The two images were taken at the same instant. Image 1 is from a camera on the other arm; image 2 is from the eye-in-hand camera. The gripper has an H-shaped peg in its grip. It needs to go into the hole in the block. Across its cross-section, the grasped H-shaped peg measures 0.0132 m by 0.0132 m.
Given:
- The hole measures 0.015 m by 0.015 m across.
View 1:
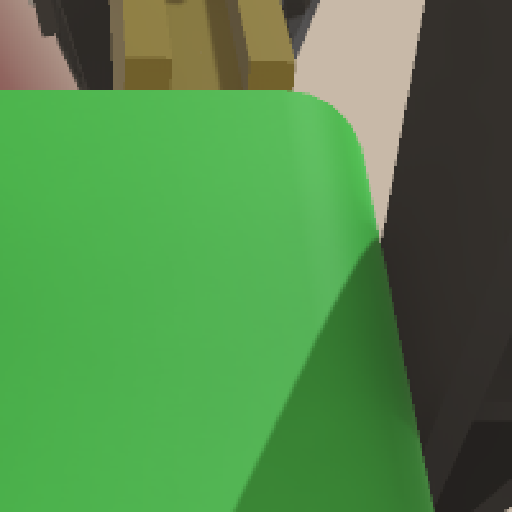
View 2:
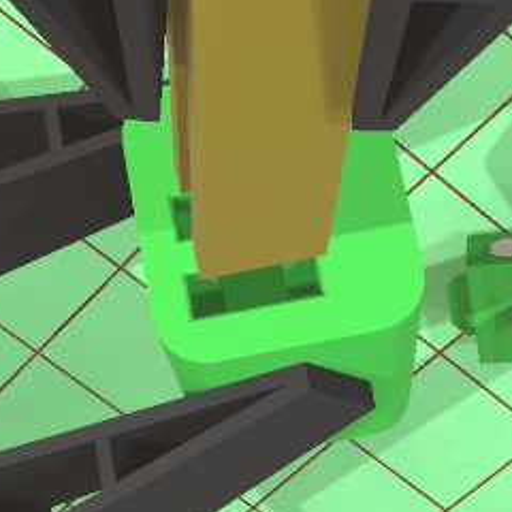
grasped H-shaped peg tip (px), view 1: [205, 142]
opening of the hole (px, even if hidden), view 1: [174, 249]
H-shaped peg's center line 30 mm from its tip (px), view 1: [187, 19]
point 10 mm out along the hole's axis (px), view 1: [171, 182]
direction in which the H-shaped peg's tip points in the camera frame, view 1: [0.02, 0.62, -0.79]
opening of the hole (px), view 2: [245, 243]
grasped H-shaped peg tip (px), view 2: [249, 208]
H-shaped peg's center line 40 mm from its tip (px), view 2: [259, 20]
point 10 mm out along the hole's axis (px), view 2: [239, 214]
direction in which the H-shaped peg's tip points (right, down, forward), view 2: [-0.02, 0.35, 0.94]
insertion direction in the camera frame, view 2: [0.07, 0.32, 0.95]
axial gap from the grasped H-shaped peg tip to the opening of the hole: 18.8 mm
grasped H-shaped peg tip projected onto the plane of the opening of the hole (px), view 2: [260, 265]
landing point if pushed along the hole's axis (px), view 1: [214, 263]
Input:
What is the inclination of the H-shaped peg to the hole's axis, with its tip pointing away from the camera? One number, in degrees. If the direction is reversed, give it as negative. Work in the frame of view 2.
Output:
-1.0
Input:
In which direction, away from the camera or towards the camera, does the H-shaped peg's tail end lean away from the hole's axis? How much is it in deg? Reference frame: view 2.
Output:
away, 1.0°
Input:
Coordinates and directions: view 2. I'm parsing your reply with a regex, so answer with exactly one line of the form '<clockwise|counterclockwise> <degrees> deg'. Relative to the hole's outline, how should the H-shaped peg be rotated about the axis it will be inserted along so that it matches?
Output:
clockwise 2.2 deg
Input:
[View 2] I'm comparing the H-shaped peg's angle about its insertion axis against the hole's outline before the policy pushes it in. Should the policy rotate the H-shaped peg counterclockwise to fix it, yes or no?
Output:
No.
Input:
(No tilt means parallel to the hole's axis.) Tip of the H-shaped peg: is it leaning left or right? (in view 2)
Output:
Left.
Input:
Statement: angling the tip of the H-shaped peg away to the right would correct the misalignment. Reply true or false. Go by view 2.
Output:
true
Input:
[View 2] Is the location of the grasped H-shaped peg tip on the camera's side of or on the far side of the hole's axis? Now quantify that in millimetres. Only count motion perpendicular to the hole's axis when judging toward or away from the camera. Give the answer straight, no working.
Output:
camera's side, 2.9 mm
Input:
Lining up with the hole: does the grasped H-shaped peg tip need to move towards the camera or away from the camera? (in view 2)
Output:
away
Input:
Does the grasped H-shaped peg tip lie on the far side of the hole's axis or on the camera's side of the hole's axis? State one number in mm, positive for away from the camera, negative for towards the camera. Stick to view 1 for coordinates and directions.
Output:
1.4
